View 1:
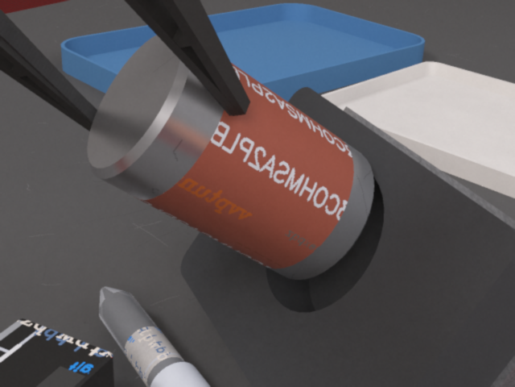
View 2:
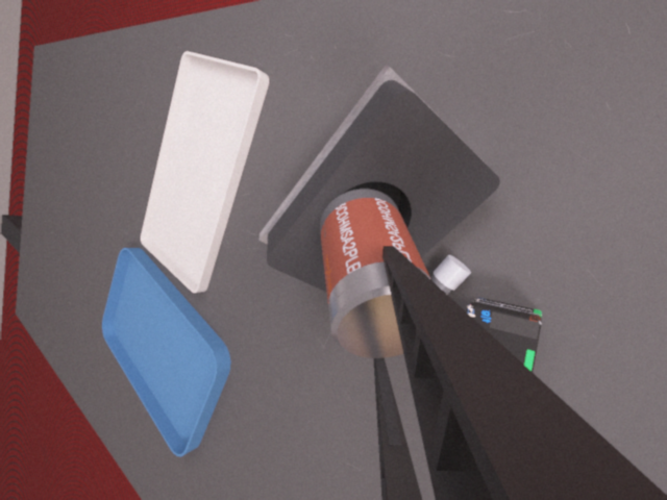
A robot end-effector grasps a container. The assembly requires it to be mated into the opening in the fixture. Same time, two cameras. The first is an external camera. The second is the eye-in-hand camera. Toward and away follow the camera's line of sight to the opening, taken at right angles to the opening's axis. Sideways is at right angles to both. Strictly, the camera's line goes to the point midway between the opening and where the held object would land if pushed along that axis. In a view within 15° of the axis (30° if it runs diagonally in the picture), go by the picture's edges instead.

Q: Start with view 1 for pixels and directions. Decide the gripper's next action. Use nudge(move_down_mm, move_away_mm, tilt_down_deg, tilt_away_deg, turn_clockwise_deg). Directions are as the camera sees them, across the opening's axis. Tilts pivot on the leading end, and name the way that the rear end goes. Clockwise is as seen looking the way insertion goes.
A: nudge(5.8, -2.5, 2, -3, 0)
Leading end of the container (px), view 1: (322, 215)
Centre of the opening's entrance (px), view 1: (321, 235)
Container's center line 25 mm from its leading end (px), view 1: (263, 179)
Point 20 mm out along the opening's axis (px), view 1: (274, 210)
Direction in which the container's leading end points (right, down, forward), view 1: [0.73, 0.43, 0.53]
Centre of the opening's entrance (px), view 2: (369, 221)
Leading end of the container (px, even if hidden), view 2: (359, 222)
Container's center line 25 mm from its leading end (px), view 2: (367, 251)
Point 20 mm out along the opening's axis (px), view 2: (378, 242)
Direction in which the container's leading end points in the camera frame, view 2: [-0.10, -0.64, 0.77]
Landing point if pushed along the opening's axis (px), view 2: (358, 221)
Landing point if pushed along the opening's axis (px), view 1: (325, 216)
